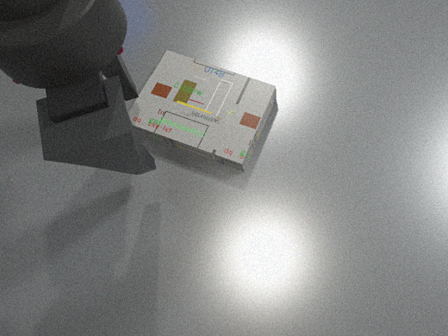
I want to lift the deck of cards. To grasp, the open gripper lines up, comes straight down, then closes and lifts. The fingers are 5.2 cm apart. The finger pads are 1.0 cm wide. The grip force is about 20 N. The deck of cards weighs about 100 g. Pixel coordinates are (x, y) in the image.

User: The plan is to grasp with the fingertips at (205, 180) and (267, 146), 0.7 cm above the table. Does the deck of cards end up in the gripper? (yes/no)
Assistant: no
